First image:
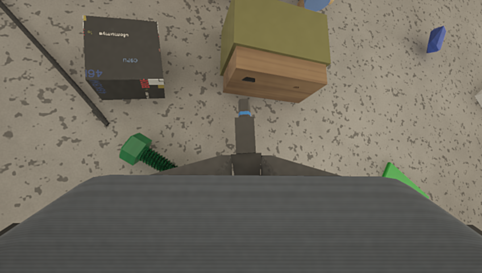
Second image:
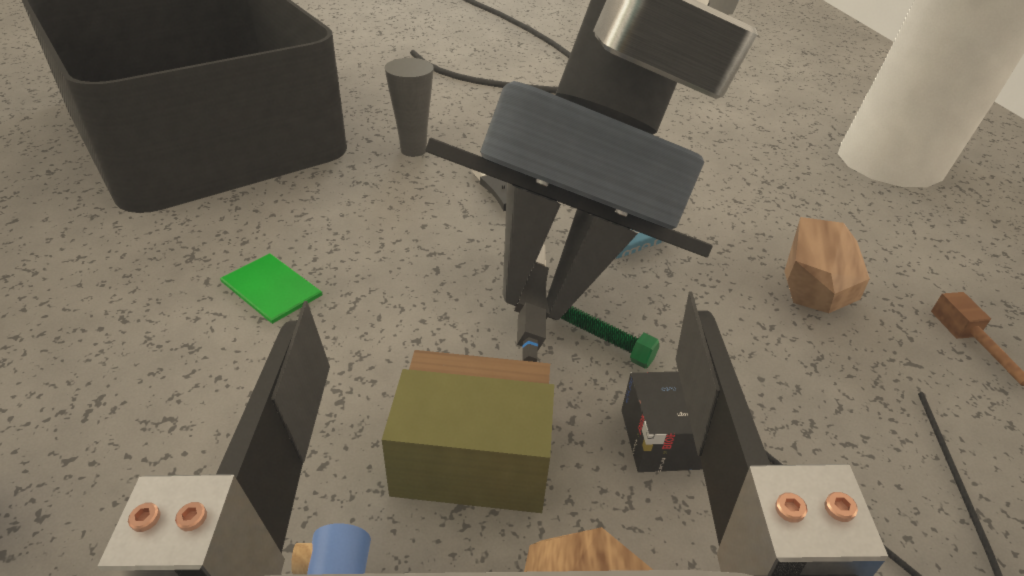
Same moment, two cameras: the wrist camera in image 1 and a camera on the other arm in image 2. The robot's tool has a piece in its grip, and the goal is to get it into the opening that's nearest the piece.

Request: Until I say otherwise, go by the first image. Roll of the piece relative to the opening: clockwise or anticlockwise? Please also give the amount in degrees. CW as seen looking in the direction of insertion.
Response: Anticlockwise, 21°
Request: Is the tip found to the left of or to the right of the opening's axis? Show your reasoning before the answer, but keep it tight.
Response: Tip at (243, 99), opening at (249, 79)
Gap along the axis ≈ 10.7 mm
Pushed straight in, it lands at (244, 80)
Its miss has a component of 5.3 px to the left
Scale that way ≈ 1.95 px/mm
Offset = 5.3 / 1.95 = 2.7 mm
So: Left
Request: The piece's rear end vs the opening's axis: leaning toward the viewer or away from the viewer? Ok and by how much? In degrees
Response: Away, 1°
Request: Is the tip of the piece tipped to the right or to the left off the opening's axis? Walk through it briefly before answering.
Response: Tip at (243, 99)
30 mm back along its center line: (246, 159)
If it were straight, that would be at (243, 159)
The difference has a component of 3.5 px to the right
At about 2.1 px/mm, that's 3.5 / 2.1 = 1.7 mm
Its rear end leans asin(1.7 / 30) = 3° that way, so its tip points to the left
So: Left
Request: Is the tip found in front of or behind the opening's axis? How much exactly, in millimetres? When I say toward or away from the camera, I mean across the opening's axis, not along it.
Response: Behind, 1.0 mm
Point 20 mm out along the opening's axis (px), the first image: (249, 116)
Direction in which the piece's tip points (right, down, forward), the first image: [-0.05, -0.98, 0.20]
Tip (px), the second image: (531, 360)
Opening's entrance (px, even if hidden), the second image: (523, 377)
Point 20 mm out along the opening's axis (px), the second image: (527, 339)
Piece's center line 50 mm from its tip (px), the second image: (532, 278)
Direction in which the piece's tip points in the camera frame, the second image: [-0.03, 0.65, -0.76]
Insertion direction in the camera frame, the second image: [-0.09, 0.64, -0.76]
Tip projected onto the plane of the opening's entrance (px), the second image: (529, 380)
